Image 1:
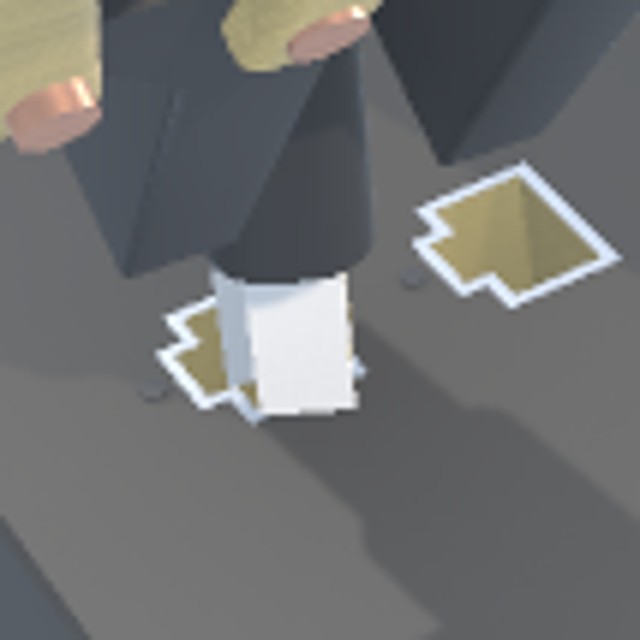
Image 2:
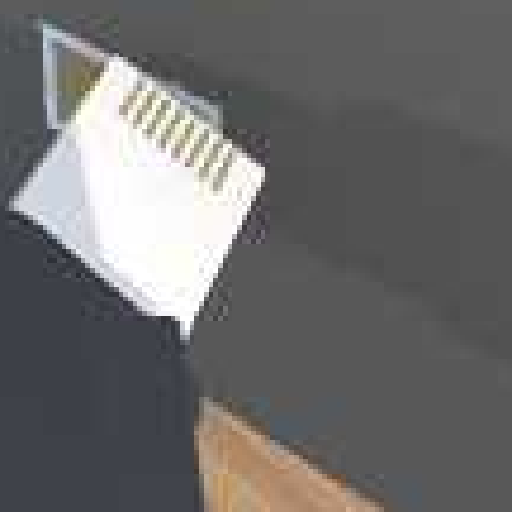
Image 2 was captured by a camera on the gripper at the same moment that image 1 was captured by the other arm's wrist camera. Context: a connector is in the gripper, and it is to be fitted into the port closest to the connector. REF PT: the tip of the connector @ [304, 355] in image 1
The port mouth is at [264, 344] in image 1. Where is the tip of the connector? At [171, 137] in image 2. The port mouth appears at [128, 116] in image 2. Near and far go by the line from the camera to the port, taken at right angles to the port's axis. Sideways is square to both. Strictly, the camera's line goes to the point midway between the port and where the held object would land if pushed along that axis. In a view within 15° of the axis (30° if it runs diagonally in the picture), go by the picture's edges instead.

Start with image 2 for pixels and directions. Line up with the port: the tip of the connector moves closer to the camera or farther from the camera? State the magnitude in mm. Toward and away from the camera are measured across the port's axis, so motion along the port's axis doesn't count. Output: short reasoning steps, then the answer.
Image 2: leading end at [171, 137], port at [128, 116]
Image 1: leading end at [304, 355], port at [264, 344]
Let g be the gap along the axis, d the offset away from image 2's camera, and s the offset to the right in image 2
s ≈ 3.0 mm
In image 2 it looks -1.0 mm out along the axis: 0.81 g + 0.59 d - 0.01 s = -1.0
In image 1 it looks 2.7 mm across the axis (right is positive): -0.99 d - 0.16 s = 2.7
Solving: g = 1.1 mm, d = -3.2 mm
Answer: Farther, 3.2 mm
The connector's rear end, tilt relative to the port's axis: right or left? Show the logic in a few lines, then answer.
Leading end at [171, 137]
10 mm back along its center line: [103, 253]
If it were straight, that would be at [85, 247]
The difference has a component of 17.6 px right
At about 17.99 px/mm, that's 17.6 / 17.99 = 1.0 mm
Its rear end leans asin(1.0 / 10) = 6° that way, so its leading end points left
Answer: Right
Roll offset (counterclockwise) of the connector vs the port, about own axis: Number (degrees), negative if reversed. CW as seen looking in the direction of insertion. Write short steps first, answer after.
Across its leading end, its midline runs from [100, 81] to [246, 196]
Matched to the port, that would run from [93, 107] to [255, 170]
So it's rolled about 25° clockwise
Answer: -25
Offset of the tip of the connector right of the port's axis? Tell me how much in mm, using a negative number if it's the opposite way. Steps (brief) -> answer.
Leading end at [171, 137], port at [128, 116]
Gap along the axis ≈ 1.1 mm
Pushed straight in, it lands at [180, 127]
Its miss has a component of 47.0 px right
Scale that way ≈ 15.75 px/mm
Offset = 47.0 / 15.75 = 3.0 mm
Answer: 3.0
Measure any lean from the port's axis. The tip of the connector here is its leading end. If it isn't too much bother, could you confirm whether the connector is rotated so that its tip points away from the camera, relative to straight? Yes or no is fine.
Yes
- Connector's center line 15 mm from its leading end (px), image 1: [286, 200]
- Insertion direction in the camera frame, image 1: [0.09, 0.68, 0.73]
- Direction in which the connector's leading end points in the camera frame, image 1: [0.02, 0.61, 0.79]
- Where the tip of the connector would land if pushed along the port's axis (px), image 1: [307, 367]
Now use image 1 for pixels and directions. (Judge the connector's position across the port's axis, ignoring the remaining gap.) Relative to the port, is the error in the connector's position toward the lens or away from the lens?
Toward the lens
